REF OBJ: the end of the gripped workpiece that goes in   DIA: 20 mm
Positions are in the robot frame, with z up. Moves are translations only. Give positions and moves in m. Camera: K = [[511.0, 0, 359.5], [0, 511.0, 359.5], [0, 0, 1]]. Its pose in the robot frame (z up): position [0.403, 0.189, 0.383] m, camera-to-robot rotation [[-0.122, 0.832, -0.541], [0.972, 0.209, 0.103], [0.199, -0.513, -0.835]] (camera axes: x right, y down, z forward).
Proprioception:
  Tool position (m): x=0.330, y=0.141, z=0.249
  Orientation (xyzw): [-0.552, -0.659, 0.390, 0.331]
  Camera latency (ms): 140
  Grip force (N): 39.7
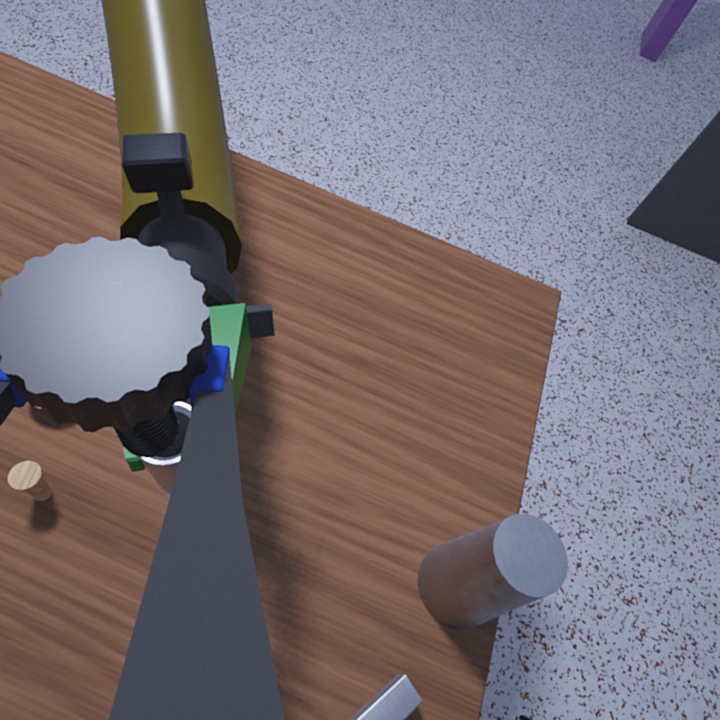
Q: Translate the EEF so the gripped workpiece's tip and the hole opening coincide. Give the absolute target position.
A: x=0.321, y=0.142, z=0.229

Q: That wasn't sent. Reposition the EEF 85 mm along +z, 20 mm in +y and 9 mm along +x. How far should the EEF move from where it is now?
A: x=0.009, y=0.020, z=0.085
